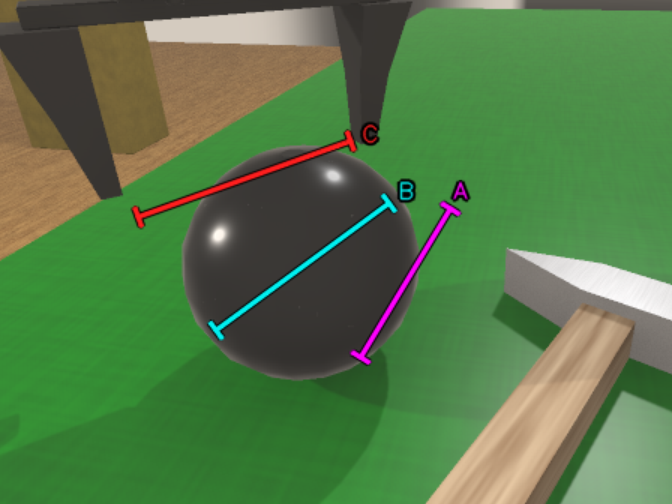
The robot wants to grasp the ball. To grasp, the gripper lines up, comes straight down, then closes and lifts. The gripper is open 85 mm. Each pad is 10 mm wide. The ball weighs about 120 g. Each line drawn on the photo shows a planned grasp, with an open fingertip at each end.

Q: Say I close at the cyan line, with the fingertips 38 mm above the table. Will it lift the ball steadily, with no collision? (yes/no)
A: yes
